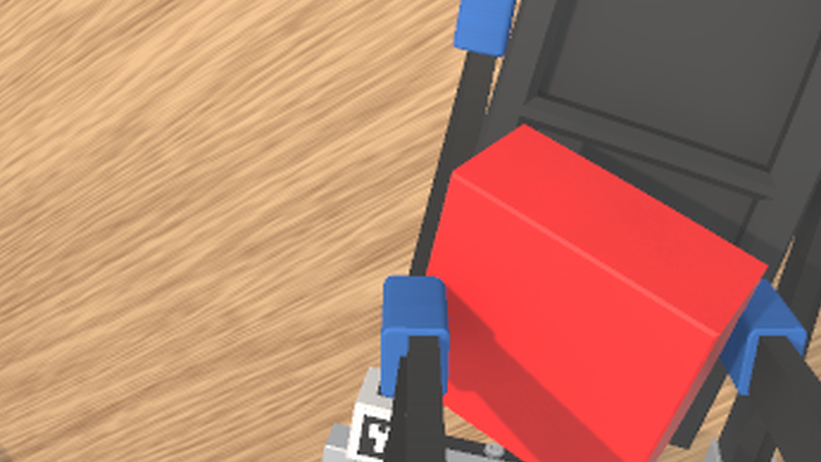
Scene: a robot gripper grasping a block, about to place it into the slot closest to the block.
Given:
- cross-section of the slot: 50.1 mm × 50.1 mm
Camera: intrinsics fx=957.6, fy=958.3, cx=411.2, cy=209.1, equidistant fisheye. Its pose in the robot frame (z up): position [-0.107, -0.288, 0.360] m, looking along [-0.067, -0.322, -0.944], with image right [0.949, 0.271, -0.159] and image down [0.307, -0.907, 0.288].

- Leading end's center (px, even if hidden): (601, 294)
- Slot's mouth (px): (604, 272)
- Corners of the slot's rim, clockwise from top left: (526, 127), (760, 203), (670, 399), (457, 335)
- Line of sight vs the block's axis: 41 deg
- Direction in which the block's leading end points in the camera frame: [0.60, -0.41, 0.68]
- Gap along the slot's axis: 23 mm
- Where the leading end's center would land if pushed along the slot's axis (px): (600, 240)
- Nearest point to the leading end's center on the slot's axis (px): (605, 329)
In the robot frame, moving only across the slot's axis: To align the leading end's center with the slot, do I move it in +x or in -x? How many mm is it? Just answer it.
+x, 3 mm
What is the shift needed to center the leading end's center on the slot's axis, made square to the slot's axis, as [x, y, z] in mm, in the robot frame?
[3.3, -6.5, -0.8]
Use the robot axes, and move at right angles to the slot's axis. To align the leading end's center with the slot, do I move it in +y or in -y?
-y
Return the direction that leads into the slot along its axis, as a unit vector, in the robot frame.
[-0.02, 0.11, -0.99]
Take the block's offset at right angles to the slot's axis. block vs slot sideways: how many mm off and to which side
1 mm, left
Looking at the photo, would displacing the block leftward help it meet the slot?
No
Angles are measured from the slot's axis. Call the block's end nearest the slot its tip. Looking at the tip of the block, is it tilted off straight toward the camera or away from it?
Toward
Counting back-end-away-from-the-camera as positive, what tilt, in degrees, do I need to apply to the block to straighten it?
-3 degrees
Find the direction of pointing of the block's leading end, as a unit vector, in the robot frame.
[0.40, 0.32, -0.86]
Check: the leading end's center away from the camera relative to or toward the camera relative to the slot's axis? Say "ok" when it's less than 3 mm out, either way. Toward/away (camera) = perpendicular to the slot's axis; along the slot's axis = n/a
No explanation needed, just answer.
Toward
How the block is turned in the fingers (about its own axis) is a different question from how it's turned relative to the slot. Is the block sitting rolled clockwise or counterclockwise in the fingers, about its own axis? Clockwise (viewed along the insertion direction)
Clockwise
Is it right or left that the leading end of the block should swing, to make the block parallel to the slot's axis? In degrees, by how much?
Left, 28 deg
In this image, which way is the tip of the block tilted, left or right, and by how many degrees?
Right, 28 degrees
